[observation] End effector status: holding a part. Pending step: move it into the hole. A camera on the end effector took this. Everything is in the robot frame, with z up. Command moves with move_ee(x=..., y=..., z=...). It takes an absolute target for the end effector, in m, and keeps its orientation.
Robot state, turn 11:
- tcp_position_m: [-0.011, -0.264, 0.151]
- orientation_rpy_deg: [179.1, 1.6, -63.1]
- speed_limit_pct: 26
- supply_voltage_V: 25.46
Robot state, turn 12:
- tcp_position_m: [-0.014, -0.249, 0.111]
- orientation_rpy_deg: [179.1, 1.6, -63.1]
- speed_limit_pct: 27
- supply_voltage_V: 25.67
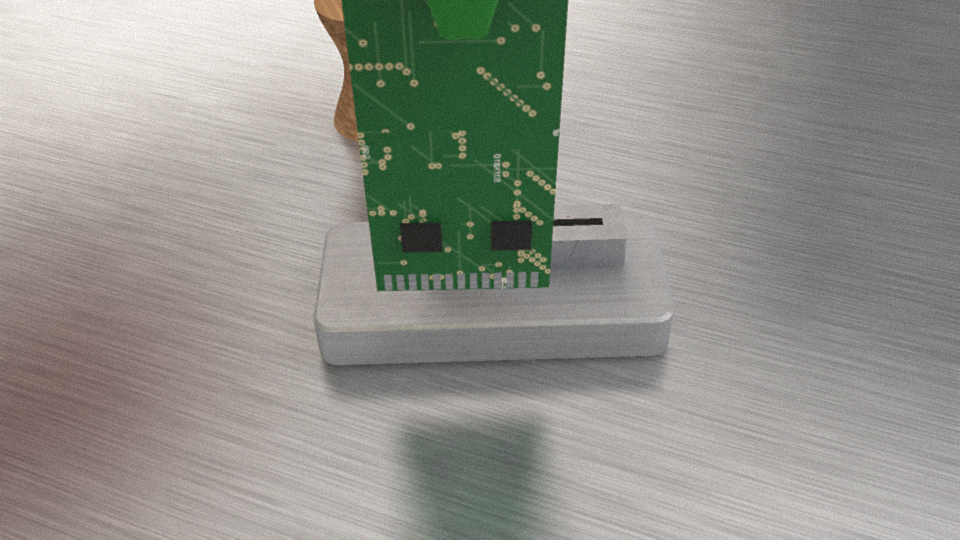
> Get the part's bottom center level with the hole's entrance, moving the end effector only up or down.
move_ee(x=-0.014, y=-0.249, z=0.109)
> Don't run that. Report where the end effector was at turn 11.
[-0.011, -0.264, 0.151]
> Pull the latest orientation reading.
[179.1, 1.6, -63.1]
